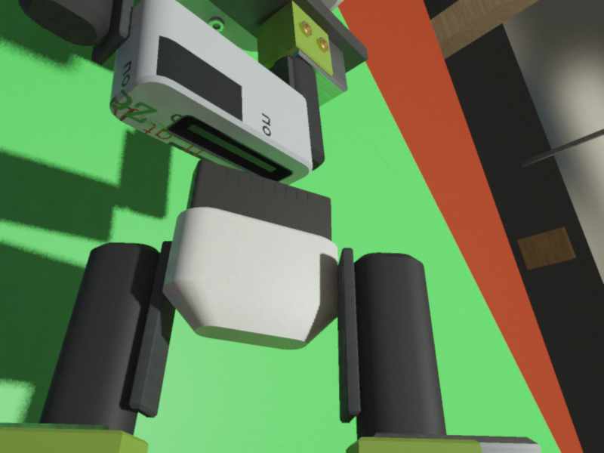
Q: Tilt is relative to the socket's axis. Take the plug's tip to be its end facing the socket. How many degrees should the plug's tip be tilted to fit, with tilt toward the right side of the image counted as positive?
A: -6°

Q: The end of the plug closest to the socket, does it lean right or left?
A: It leans right.

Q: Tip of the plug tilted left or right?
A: Right

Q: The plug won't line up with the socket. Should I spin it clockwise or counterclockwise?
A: Spin it 24° clockwise.

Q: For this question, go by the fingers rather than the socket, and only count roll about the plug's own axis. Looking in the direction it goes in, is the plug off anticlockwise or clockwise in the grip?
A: clockwise

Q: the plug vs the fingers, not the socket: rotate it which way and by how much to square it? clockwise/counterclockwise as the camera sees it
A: counterclockwise, 23°

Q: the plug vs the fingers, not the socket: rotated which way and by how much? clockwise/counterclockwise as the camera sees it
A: clockwise, 23°

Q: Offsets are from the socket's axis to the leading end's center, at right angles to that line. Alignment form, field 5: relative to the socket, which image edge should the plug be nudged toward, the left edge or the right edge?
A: Left edge

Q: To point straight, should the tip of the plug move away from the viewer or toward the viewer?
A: toward

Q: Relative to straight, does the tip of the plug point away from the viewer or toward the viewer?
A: away

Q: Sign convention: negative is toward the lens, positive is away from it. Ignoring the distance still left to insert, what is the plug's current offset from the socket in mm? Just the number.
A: 2.1

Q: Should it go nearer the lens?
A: Yes
